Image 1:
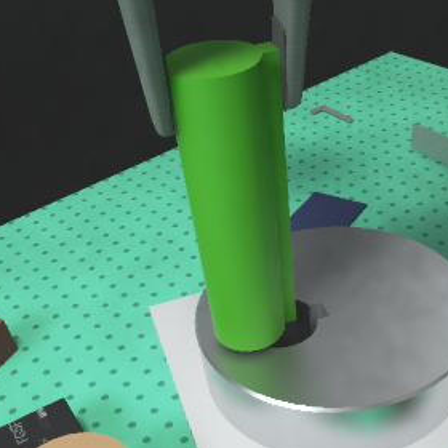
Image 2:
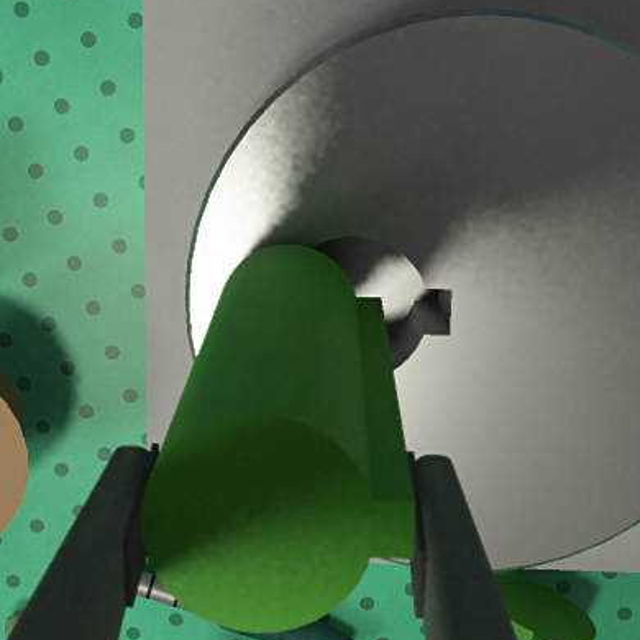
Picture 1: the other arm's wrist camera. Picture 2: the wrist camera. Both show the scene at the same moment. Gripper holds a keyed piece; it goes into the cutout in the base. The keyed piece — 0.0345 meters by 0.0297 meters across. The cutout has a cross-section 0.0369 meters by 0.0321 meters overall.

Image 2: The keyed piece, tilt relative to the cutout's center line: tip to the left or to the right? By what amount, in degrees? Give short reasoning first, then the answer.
Tip at [287, 312]
50 mm back along its center line: [277, 387]
If it were straight, that would be at [276, 385]
The difference has a component of 1.1 px to the right
At about 5.84 px/mm, that's 1.1 / 5.84 = 0.2 mm
Its tail end leans asin(0.2 / 50) = 0° that way
Answer: 0 degrees
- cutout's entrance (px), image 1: [280, 321]
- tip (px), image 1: [249, 326]
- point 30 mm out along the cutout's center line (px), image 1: [274, 264]
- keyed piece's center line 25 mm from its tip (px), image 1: [243, 278]
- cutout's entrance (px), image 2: [352, 310]
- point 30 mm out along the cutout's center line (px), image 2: [354, 349]
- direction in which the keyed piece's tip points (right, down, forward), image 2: [0.06, -0.21, 0.98]
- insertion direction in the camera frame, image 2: [0.06, -0.21, 0.98]
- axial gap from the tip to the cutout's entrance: 2.5 mm
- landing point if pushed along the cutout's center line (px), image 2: [288, 309]
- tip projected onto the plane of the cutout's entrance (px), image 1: [250, 331]
